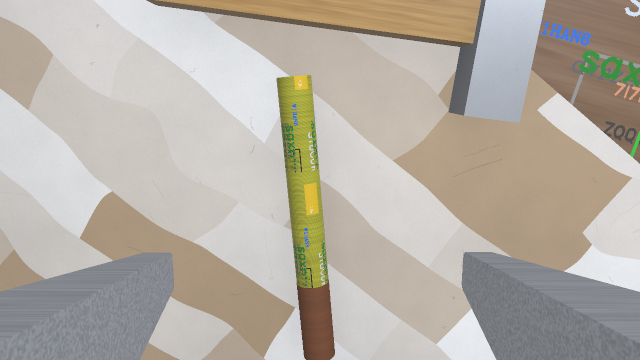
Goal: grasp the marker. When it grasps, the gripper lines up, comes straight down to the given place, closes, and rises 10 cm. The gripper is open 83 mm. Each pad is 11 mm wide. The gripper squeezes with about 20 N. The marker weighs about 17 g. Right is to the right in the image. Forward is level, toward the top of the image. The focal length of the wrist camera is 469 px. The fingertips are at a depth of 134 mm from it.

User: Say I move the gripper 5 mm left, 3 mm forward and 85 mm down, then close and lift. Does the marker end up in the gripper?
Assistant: No.
